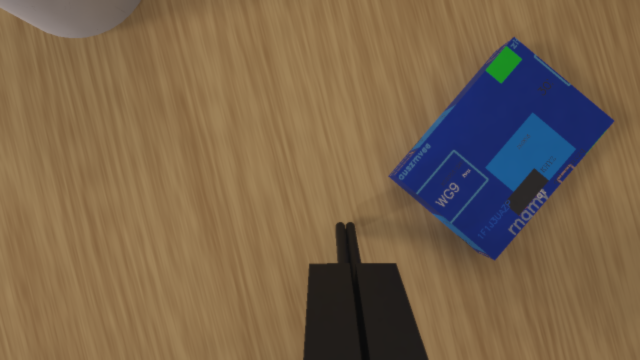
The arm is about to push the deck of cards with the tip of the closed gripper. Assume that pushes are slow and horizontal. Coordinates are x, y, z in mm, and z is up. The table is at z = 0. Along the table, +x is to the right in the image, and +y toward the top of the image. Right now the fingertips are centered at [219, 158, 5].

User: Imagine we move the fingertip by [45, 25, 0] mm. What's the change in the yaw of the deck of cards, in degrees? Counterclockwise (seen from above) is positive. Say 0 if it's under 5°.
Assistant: 0

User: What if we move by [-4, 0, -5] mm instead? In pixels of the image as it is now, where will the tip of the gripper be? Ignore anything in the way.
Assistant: [336, 227]
